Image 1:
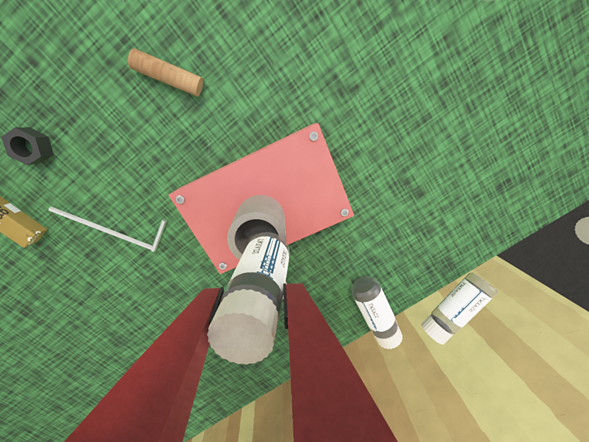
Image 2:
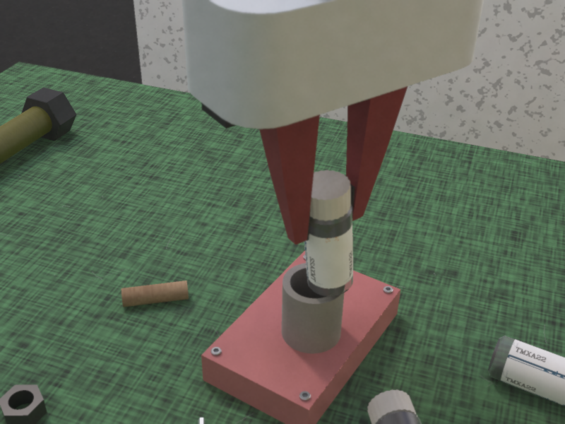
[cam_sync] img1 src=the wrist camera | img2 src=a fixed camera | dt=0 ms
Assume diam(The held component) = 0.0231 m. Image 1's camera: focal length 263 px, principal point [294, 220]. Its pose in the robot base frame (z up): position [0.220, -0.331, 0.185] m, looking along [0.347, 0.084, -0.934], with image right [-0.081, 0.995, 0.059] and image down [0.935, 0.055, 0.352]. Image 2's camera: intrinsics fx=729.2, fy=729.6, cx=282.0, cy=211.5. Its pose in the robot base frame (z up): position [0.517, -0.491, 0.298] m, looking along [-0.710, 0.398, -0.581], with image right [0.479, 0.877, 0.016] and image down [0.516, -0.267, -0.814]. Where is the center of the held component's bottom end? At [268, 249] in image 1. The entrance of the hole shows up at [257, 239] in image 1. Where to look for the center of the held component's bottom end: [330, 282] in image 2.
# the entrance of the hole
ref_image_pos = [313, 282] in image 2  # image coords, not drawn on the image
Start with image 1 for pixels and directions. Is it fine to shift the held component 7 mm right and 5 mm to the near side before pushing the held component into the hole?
Not yet. That move goes the wrong way. Swing the held component's tail end 6° right, pivoting on its leading end. Shift the held component 7 mm left and 5 mm to the near side. Then guide it straight in.
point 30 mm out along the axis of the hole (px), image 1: [251, 268]
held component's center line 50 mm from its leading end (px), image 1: [248, 313]
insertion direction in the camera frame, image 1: [-0.06, -0.35, 0.93]
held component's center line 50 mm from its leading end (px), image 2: [326, 206]
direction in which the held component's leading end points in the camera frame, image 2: [0.07, 0.77, 0.64]
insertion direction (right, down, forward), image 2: [-0.02, 0.81, 0.58]
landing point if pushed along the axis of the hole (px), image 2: [330, 284]
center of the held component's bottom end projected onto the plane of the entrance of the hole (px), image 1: [268, 248]
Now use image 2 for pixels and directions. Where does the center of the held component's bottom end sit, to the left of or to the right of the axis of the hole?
right
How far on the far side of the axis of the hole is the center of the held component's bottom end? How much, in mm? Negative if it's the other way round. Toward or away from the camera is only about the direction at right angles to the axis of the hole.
-1
